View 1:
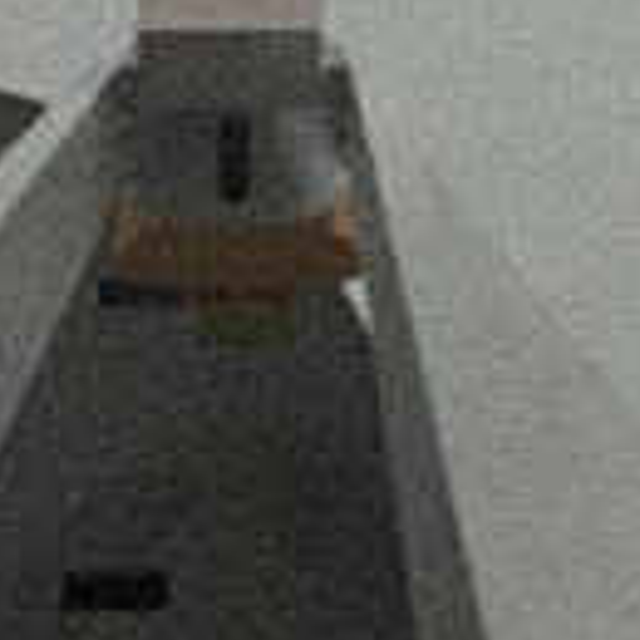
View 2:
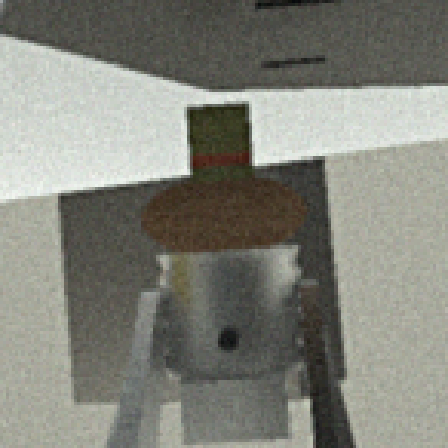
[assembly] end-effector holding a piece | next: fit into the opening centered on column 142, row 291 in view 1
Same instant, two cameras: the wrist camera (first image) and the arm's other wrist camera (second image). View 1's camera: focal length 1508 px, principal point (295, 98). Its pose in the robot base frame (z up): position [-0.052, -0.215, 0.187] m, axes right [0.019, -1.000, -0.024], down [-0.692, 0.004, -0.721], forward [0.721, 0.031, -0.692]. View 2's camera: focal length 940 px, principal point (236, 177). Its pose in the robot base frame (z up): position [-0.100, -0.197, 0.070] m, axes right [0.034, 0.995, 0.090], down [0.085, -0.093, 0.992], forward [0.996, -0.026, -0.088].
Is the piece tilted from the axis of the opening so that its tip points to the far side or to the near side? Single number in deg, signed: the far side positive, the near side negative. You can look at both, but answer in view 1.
0
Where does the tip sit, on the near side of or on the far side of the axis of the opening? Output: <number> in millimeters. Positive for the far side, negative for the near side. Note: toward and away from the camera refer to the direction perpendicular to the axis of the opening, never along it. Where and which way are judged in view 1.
-16.1
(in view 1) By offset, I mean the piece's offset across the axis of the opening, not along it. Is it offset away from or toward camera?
Toward
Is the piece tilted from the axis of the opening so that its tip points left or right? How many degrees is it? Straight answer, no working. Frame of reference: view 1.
left, 1°
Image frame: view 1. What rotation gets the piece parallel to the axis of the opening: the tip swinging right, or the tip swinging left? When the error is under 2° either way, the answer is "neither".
neither
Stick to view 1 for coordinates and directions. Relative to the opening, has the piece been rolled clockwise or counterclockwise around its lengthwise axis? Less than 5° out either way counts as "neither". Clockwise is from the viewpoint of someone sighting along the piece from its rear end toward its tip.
neither
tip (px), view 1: (244, 336)
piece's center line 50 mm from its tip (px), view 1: (233, 14)
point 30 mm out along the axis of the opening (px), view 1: (118, 128)
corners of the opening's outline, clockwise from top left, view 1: (97, 277), (190, 276), (188, 306), (94, 307)
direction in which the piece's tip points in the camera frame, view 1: [0.00, 0.73, 0.69]
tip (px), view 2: (217, 105)
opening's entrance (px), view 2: (294, 62)
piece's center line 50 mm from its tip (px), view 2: (237, 403)
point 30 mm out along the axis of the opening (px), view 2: (310, 223)
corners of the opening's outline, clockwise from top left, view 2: (261, 62), (327, 56), (326, 62), (262, 68)
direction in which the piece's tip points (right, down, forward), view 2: [-0.07, -0.99, 0.08]
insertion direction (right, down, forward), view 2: [-0.09, -0.99, 0.09]
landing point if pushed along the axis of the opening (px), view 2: (213, 53)
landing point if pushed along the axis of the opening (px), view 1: (248, 381)
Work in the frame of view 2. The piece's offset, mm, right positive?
-14.3 mm
